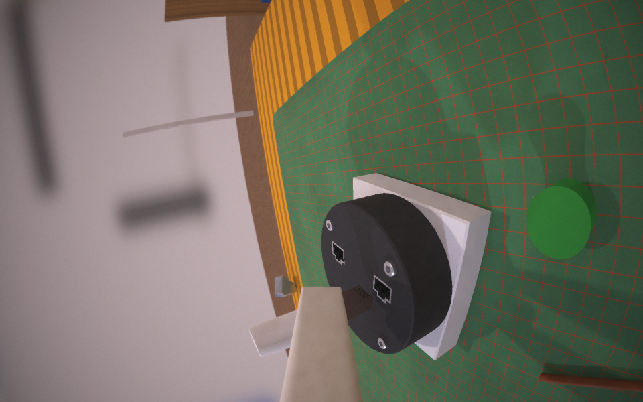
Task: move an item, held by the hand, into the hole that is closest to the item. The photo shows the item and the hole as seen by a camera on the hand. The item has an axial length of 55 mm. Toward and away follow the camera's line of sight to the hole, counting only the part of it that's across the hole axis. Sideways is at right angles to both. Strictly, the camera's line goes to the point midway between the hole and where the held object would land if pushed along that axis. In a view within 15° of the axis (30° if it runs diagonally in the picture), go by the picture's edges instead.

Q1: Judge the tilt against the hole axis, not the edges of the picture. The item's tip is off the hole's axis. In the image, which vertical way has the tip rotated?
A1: Up
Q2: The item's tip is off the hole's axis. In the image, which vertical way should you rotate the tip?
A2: Down
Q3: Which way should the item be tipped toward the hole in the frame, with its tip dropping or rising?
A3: dropping
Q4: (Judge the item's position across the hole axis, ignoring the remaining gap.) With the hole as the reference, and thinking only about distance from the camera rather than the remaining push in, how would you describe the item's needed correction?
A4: Closer to the camera
